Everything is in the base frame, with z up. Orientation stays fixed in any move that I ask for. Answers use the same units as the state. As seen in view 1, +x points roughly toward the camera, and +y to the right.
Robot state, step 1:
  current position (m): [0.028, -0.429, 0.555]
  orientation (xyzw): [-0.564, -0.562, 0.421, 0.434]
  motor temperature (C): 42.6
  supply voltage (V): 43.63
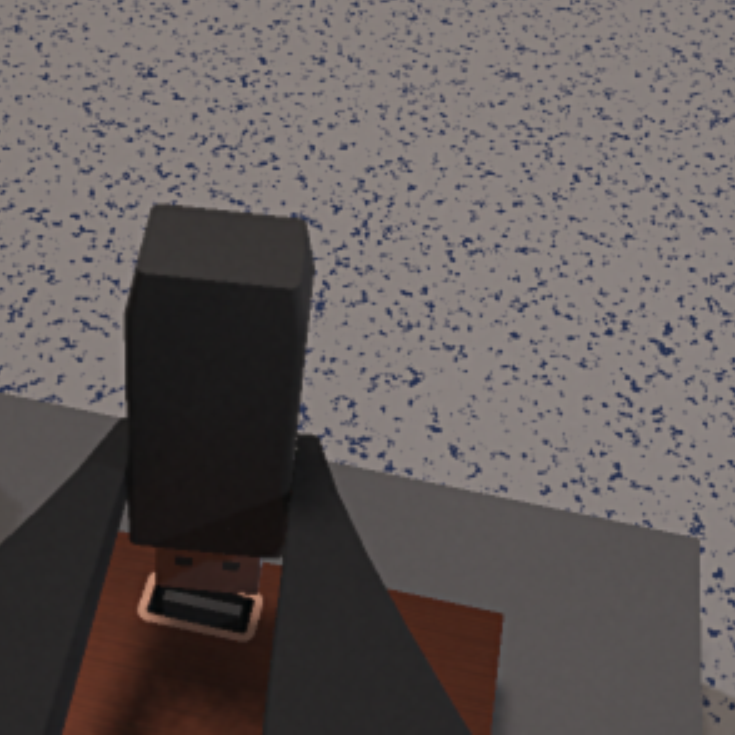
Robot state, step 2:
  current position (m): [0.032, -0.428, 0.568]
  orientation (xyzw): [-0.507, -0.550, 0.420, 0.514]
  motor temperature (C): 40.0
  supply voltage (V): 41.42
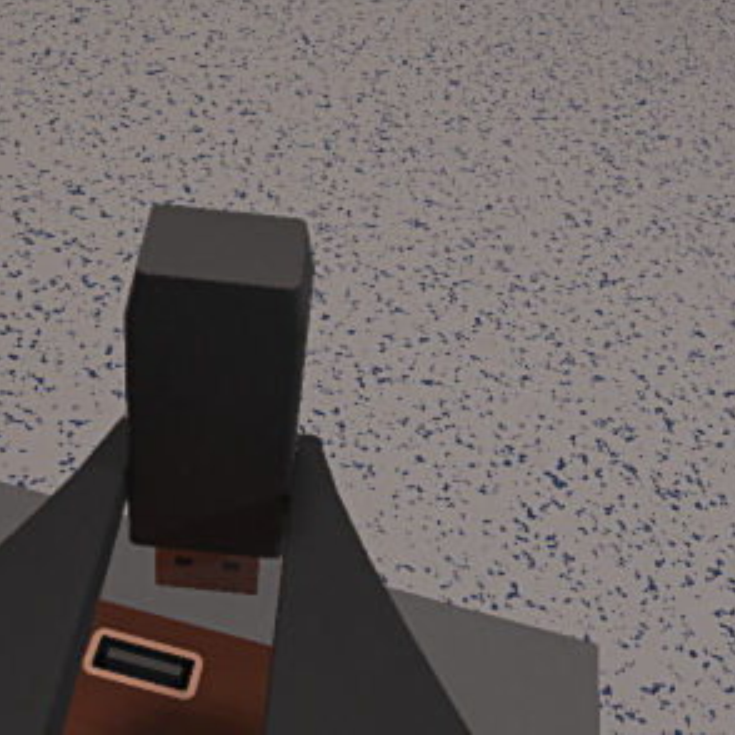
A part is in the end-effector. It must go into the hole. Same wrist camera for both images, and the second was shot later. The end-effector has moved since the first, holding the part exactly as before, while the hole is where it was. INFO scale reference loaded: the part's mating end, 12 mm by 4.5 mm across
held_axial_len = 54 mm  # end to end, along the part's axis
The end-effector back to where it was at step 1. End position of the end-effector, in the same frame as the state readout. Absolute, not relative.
[0.028, -0.429, 0.555]
